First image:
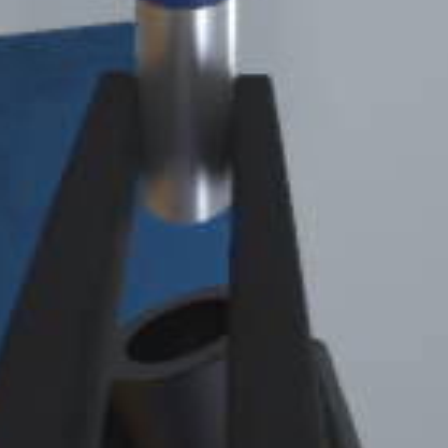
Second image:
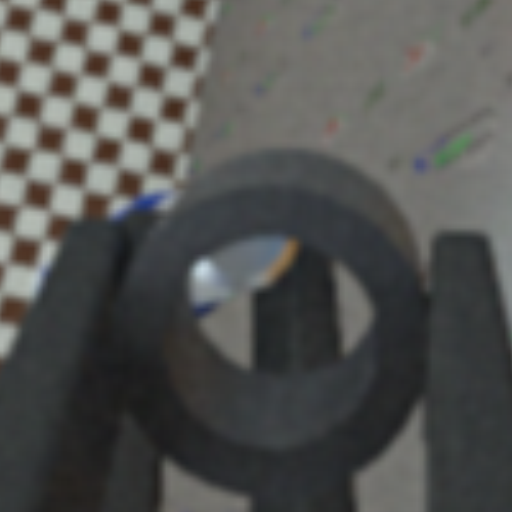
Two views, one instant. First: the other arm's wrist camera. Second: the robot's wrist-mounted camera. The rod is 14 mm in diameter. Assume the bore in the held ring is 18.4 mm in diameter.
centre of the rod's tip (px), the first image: (186, 199)
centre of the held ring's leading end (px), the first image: (183, 329)
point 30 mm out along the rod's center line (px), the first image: (187, 347)
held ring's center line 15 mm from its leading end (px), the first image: (212, 421)
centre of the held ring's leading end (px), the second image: (284, 285)
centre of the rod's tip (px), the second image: (240, 226)
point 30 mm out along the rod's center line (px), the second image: (320, 189)
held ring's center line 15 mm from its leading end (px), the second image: (274, 328)
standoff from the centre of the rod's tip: 18.0 mm
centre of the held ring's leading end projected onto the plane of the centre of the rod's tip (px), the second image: (239, 298)
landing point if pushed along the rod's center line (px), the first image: (182, 234)

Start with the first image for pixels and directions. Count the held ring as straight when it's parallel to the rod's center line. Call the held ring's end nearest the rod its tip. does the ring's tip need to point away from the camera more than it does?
no

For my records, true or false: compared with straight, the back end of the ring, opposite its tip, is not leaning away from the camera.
True

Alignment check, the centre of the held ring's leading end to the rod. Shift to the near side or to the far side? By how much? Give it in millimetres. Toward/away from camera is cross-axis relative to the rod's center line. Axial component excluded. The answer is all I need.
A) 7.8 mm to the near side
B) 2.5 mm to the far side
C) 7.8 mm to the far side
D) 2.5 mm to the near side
C

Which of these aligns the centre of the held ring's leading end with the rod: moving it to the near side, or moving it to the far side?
far side

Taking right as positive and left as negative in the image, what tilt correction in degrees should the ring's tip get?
17°

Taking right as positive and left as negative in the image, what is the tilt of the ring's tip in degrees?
-17°
